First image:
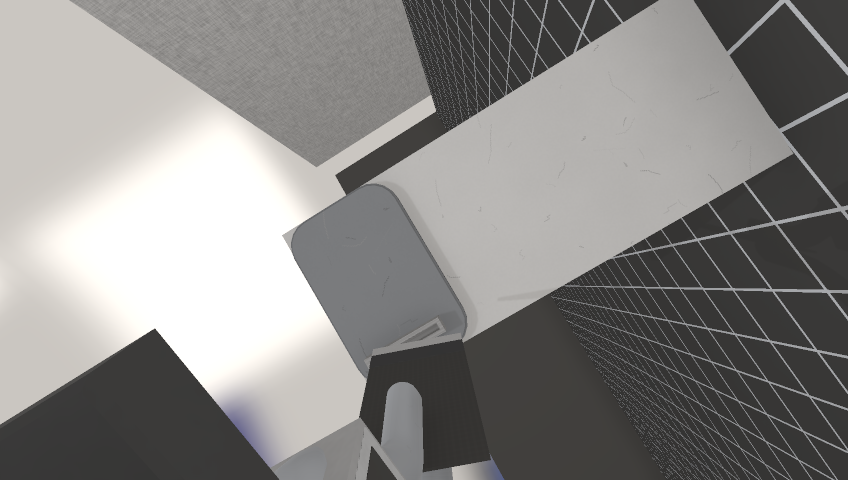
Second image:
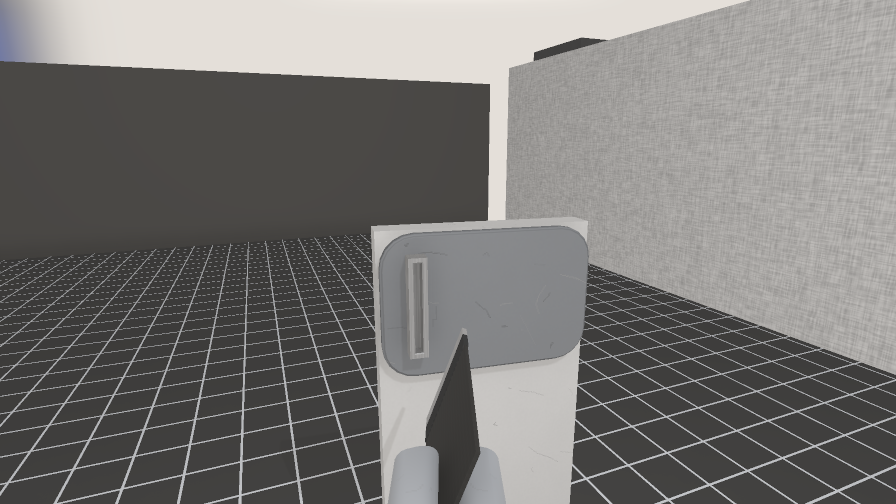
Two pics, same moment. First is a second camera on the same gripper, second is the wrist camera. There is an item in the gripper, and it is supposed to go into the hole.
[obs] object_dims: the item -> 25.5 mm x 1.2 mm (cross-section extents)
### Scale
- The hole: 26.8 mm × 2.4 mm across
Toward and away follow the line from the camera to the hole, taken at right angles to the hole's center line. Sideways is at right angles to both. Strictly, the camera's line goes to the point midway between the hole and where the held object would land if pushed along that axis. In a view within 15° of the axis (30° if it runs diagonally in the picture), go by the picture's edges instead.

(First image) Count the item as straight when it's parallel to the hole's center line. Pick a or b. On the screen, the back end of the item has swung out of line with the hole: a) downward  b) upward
a

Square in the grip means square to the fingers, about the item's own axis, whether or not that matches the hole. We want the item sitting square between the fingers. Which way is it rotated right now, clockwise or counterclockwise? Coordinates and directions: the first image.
Right now it's rotated clockwise, by 20°.

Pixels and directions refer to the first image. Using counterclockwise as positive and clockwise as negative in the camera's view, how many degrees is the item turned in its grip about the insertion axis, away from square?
-20°

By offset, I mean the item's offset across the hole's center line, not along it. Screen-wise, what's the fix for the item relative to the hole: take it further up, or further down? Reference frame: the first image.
Take it further down on the screen.

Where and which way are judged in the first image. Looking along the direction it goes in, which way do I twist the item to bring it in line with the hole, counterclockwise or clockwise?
Twist it 20° counterclockwise.

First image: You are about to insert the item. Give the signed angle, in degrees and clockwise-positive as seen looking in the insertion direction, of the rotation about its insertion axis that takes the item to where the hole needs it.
-20°

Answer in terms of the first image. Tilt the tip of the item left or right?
Right

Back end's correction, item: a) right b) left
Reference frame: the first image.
b
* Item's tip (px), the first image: (417, 342)
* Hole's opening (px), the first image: (404, 346)
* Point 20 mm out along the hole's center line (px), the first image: (394, 363)
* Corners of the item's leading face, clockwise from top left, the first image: (373, 349), (460, 332), (461, 336), (374, 352)
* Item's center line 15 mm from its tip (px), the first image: (417, 370)
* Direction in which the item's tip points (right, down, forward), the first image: [-0.02, -0.22, 0.98]
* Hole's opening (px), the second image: (418, 309)
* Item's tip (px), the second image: (446, 374)
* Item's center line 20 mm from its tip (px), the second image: (446, 419)
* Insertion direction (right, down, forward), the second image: [-0.26, -0.22, 0.94]
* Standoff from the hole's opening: 22.0 mm
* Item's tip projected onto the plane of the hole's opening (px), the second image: (427, 339)
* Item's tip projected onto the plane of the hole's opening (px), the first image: (424, 326)

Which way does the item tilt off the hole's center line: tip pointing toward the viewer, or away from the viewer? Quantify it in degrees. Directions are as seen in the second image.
7° away
